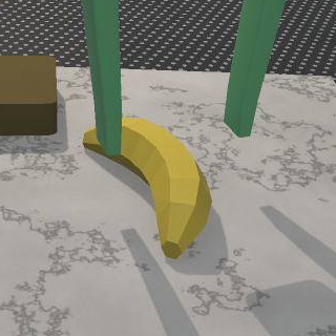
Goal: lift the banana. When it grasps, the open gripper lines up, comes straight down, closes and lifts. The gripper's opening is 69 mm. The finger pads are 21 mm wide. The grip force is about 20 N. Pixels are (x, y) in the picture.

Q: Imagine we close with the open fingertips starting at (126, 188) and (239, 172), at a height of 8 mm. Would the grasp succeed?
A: Yes
